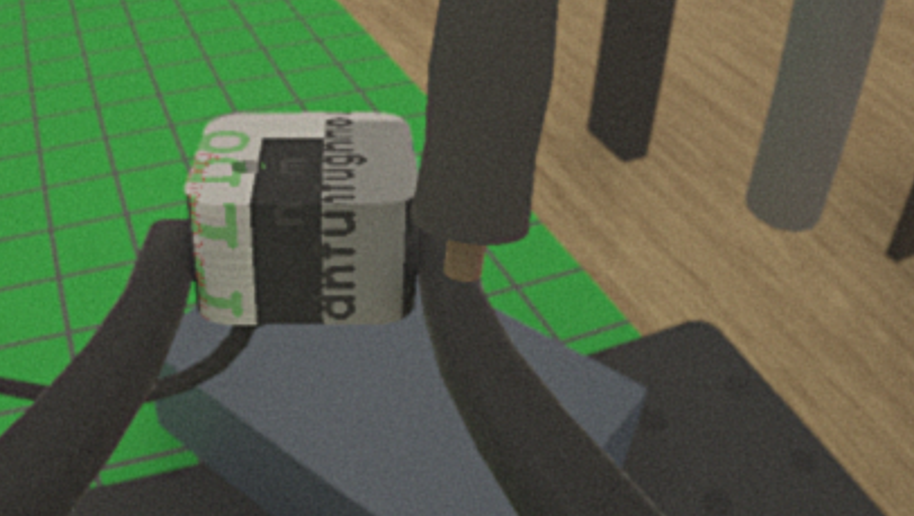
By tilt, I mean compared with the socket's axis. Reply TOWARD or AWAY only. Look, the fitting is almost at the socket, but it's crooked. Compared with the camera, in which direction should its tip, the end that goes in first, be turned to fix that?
AWAY

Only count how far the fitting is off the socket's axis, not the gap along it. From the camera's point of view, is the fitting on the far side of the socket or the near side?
The near side

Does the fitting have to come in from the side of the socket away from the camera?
No

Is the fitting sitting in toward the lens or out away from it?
in

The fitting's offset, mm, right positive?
22 mm

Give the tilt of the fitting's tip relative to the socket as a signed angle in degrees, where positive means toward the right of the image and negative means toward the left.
-5°
